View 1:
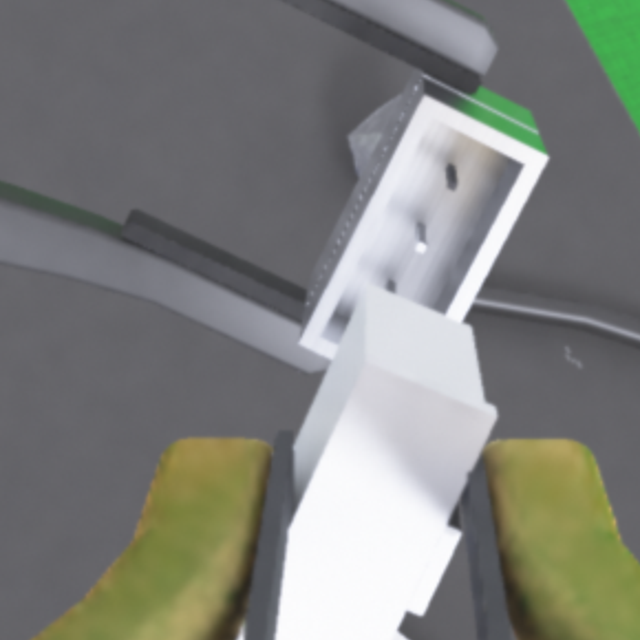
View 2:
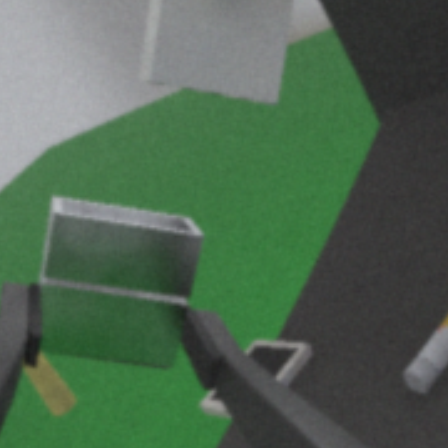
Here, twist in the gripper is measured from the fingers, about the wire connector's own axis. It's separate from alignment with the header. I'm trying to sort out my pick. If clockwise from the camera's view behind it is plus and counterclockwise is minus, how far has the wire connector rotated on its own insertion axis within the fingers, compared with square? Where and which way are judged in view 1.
23.3°
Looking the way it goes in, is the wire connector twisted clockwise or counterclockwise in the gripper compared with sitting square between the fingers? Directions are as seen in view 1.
It's twisted clockwise in the gripper.
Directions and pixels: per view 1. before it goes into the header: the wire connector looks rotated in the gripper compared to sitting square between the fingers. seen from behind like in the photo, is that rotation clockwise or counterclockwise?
clockwise
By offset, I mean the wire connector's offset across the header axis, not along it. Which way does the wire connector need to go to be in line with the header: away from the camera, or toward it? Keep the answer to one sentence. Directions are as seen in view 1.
It needs to go toward the camera.
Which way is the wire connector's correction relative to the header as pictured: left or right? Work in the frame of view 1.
Right
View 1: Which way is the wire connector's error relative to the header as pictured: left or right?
Left
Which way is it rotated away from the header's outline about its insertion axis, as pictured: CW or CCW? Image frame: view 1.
CCW
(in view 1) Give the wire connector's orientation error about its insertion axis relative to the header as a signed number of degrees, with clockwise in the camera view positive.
-2.9°
